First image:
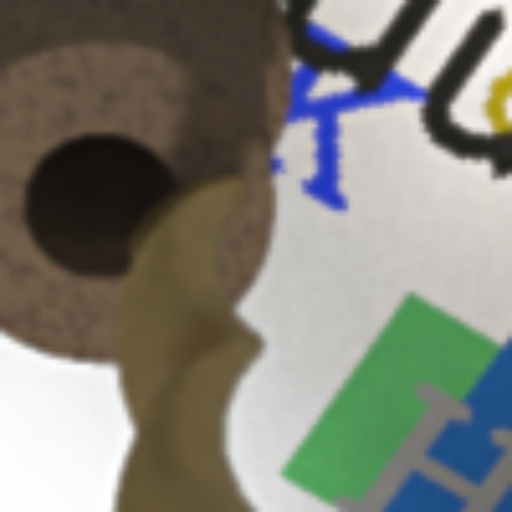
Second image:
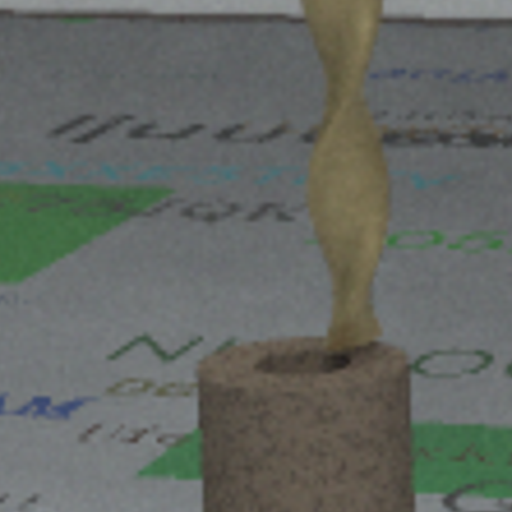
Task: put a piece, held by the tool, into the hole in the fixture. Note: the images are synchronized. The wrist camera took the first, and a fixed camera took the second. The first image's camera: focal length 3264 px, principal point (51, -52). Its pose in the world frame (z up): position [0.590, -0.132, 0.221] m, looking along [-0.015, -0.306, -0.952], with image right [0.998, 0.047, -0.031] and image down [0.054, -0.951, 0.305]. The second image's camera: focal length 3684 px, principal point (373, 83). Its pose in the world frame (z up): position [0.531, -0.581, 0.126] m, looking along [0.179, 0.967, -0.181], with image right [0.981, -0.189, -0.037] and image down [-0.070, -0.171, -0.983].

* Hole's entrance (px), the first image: (102, 206)
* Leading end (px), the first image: (188, 219)
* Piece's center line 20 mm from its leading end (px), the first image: (190, 363)
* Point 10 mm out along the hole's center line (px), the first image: (99, 268)
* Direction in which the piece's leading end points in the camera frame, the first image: [0.03, -0.34, 0.94]
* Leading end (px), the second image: (353, 339)
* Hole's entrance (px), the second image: (302, 363)
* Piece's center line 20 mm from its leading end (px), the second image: (346, 154)
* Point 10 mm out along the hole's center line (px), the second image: (299, 270)
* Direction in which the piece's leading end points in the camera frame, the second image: [0.03, 0.98, 0.22]
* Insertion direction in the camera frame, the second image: [0.04, 0.98, 0.18]
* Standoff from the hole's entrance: 2.0 mm
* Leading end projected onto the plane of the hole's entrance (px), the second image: (353, 358)
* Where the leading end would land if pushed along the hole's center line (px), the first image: (187, 207)
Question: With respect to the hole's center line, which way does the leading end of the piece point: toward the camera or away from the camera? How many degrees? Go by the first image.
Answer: 2° toward
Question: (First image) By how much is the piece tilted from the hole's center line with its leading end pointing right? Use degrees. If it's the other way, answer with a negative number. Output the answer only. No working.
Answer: 0
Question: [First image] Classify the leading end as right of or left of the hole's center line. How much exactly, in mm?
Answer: 5.5 mm right
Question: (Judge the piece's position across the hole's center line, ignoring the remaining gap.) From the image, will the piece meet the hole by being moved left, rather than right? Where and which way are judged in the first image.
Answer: Yes
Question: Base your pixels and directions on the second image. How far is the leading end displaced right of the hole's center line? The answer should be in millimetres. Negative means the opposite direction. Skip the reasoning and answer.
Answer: 5.3
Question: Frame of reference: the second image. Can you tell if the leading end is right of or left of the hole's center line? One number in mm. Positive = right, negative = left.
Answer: 5.3
